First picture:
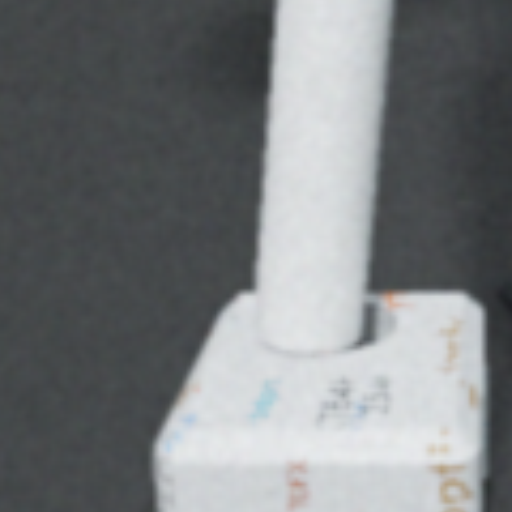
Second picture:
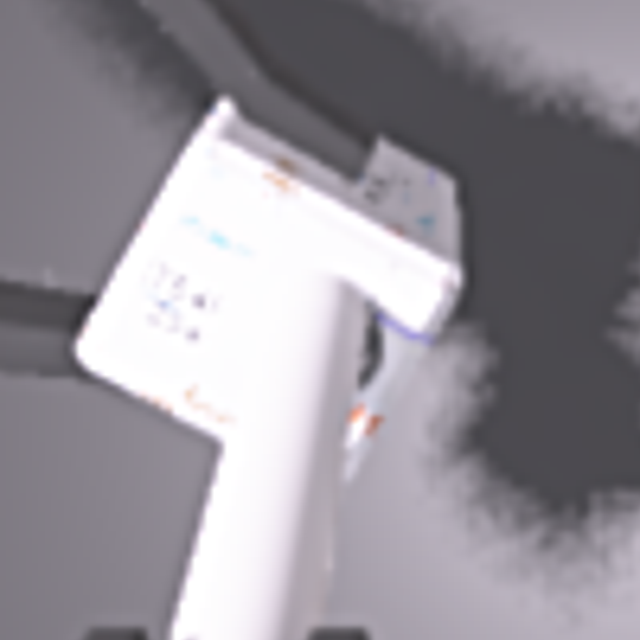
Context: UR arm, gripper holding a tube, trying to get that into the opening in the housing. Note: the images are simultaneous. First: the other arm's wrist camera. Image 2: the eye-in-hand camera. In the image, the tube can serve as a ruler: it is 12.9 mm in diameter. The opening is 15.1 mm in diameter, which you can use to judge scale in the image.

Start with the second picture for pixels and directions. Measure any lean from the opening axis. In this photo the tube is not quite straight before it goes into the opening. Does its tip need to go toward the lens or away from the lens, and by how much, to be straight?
Away from the lens, 7°

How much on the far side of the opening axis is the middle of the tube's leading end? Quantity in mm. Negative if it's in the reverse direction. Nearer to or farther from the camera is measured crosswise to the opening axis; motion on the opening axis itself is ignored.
-4

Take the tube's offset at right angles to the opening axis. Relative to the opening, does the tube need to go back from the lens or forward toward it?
Back from the lens, 4 mm.
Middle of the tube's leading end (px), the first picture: x=307, y=329
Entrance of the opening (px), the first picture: x=337, y=325
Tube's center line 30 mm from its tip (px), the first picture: x=328, y=91
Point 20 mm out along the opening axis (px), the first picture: x=331, y=172
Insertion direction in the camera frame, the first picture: [0.00, 0.97, 0.25]
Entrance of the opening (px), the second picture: x=325, y=346
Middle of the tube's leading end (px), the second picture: x=316, y=315
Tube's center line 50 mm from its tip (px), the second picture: x=274, y=515
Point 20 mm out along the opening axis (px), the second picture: x=315, y=398
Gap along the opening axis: 1 mm
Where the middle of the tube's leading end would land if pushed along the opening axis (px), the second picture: x=317, y=314
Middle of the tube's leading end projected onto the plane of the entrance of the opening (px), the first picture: x=308, y=336

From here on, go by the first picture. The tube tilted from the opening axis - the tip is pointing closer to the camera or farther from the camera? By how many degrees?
Closer, 1 degree
